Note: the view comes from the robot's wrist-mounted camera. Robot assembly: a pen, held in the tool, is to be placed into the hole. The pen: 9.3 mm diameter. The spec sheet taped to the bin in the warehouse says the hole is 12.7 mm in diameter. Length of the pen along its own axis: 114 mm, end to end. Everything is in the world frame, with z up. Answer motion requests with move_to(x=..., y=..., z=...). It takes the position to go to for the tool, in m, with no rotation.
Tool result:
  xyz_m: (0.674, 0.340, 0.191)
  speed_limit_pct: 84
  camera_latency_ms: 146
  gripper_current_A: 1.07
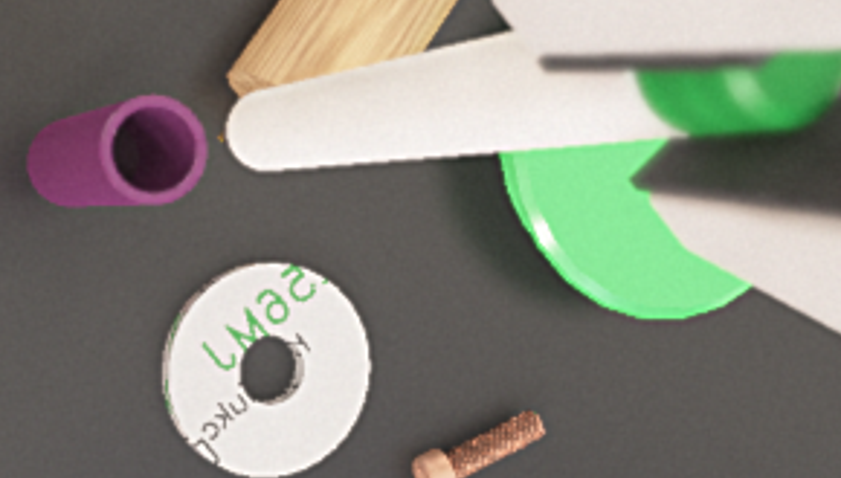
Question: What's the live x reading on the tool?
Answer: 0.674 m

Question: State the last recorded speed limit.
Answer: 84%
